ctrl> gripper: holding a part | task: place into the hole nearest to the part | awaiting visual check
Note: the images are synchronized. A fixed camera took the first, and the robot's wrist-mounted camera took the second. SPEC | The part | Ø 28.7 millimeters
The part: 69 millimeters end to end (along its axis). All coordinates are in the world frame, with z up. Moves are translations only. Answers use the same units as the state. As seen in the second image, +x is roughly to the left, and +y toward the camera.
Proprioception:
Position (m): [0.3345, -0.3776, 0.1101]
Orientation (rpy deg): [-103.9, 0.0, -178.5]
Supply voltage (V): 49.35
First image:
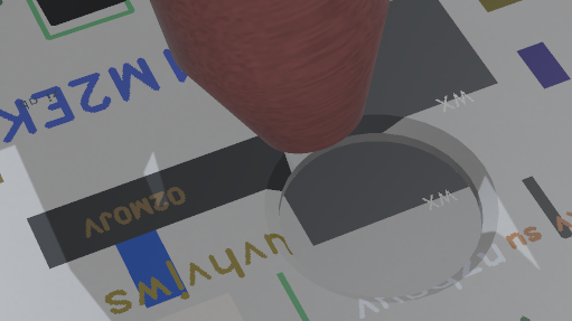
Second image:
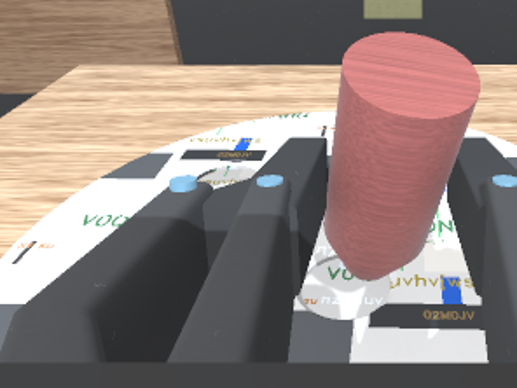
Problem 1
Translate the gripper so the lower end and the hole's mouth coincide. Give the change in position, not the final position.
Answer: [0.0078, -0.0071, -0.0153]
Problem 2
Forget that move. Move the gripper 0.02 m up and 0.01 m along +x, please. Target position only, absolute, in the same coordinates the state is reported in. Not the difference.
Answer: [0.3445, -0.3776, 0.1301]
